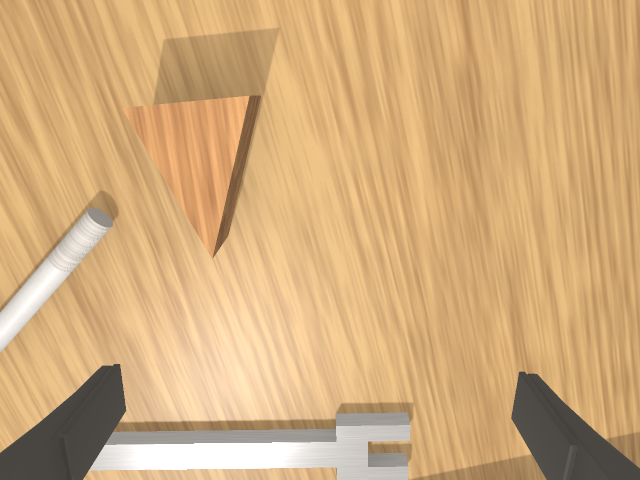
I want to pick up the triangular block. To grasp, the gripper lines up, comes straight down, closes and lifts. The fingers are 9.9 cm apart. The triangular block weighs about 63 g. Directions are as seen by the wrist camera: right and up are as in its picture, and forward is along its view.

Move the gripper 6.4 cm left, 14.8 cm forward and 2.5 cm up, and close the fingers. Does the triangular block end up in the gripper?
No

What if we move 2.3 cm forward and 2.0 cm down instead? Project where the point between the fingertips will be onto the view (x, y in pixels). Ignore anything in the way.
[319, 431]

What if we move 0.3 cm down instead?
[318, 402]

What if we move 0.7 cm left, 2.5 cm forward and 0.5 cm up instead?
[296, 347]

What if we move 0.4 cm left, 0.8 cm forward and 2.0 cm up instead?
[303, 307]
